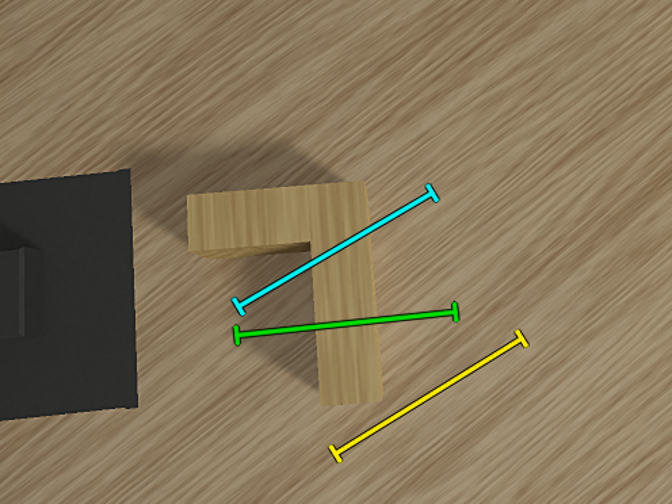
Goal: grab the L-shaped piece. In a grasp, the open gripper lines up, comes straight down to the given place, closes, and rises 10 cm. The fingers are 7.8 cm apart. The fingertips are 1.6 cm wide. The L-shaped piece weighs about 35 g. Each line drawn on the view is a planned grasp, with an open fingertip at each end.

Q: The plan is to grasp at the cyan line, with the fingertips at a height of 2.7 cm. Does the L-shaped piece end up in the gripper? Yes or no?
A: No
